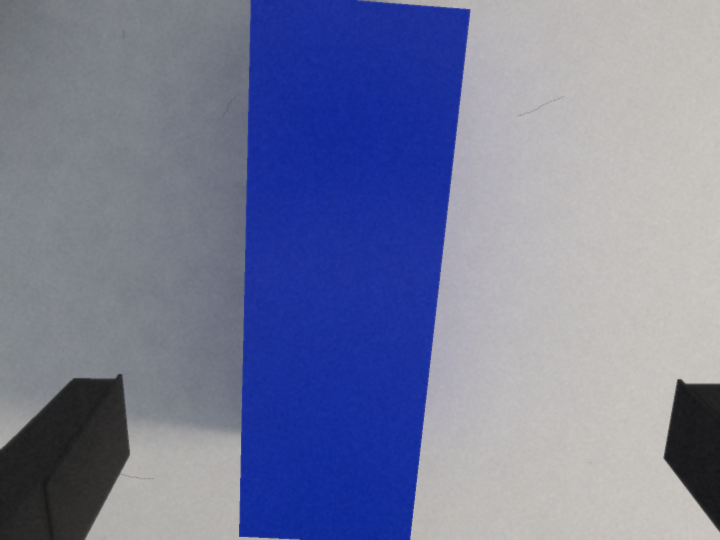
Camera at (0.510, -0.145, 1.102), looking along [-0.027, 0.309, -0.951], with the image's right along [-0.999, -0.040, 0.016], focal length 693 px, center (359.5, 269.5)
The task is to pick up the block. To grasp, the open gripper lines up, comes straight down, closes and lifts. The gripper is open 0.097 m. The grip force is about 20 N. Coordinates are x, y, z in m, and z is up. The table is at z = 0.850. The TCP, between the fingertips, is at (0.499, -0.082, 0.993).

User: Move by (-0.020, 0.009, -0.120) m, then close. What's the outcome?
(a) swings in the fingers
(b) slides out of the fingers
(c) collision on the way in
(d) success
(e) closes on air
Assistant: c

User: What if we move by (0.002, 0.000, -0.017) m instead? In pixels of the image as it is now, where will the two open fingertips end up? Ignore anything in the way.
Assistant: (143, 370) and (622, 374)

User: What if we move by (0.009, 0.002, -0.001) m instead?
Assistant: (80, 421) and (617, 425)
